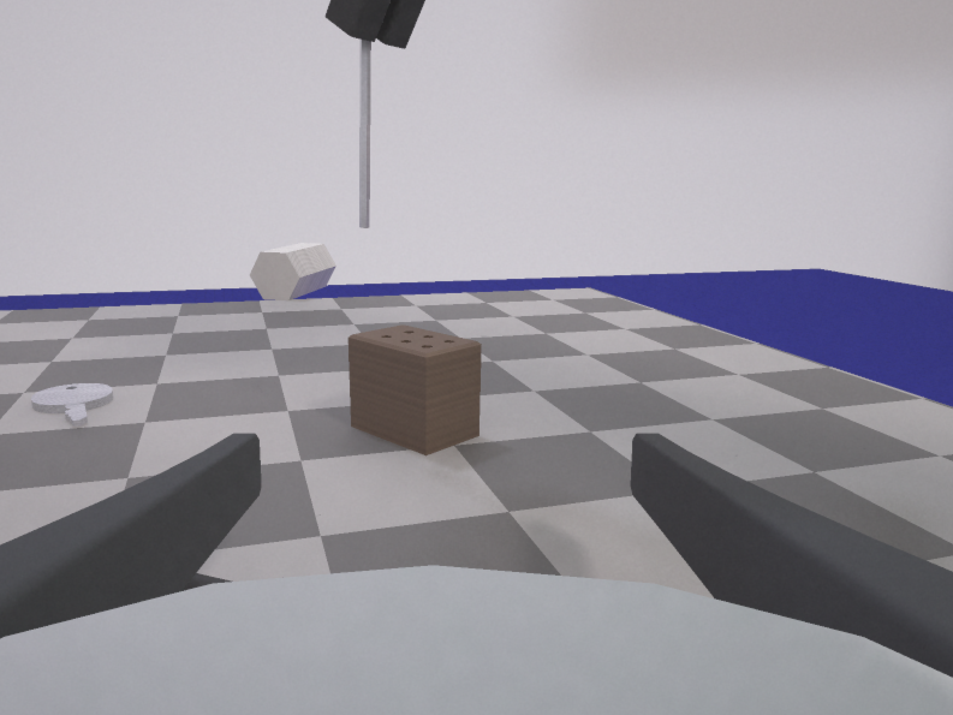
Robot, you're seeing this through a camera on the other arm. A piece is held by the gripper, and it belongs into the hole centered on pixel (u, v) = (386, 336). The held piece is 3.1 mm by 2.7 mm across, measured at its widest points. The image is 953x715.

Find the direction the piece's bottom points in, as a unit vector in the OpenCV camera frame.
[-0.04, 0.95, 0.30]
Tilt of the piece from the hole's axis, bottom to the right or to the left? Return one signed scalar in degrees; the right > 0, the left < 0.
-1.8
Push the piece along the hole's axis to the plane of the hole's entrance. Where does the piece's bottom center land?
[367, 341]
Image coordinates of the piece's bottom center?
[364, 227]
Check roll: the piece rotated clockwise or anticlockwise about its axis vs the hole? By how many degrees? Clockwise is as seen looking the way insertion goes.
Unclear from this view: probably between 3.0° anticlockwise and 56.0° anticlockwise. A closer look or another angle would help.
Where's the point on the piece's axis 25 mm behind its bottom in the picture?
[364, 138]
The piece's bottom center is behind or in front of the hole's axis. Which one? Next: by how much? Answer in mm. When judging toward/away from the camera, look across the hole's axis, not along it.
7 mm in front
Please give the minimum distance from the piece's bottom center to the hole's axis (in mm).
9
